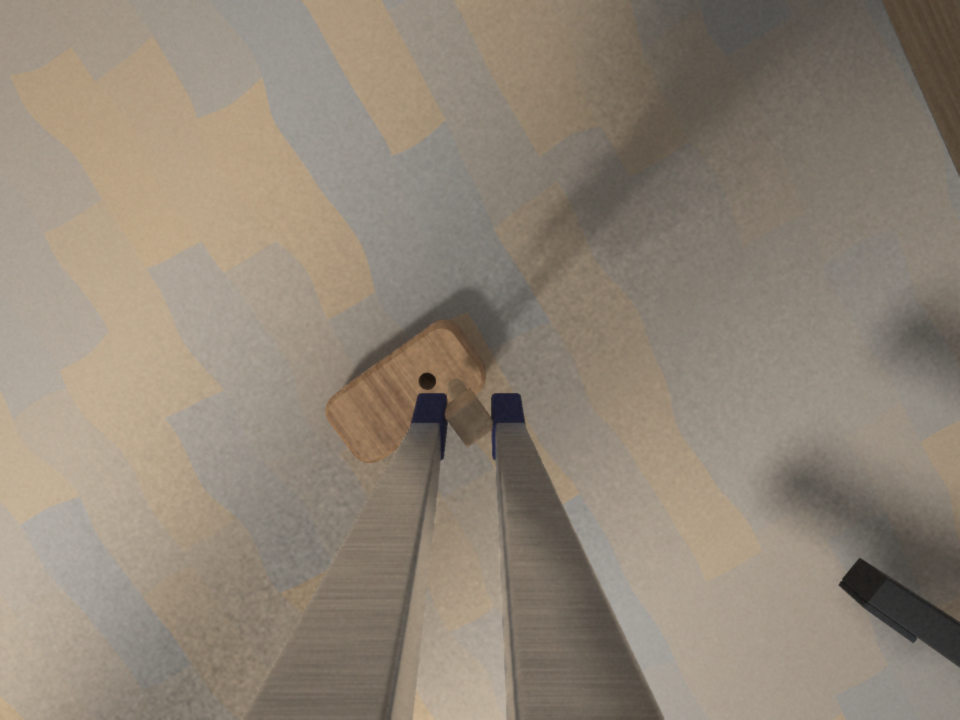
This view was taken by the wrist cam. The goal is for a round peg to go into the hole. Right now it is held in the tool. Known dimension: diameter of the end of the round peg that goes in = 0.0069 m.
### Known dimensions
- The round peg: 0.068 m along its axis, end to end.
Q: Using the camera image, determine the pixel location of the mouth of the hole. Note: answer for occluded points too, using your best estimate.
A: (427, 381)
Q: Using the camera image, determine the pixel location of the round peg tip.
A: (455, 387)
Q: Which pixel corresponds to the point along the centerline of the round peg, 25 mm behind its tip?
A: (460, 397)
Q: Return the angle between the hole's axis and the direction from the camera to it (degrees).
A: 12
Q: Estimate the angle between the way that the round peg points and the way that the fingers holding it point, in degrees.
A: 16
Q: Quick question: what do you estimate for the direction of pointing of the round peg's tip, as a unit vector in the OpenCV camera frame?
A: [-0.10, -0.10, 0.99]
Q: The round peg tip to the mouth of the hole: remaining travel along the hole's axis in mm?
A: Can't tell exactly when looking along the axis: roughly 2 to 28 mm. A side view would help.
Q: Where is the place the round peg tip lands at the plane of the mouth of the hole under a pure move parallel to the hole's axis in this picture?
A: (457, 381)
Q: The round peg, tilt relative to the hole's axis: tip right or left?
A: Left
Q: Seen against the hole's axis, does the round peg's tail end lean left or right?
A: Right
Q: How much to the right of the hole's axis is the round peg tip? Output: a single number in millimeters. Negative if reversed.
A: +12
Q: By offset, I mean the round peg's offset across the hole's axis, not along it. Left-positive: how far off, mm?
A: -12 mm
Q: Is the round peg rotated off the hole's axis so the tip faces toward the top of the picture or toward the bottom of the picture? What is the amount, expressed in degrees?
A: 3 degrees down
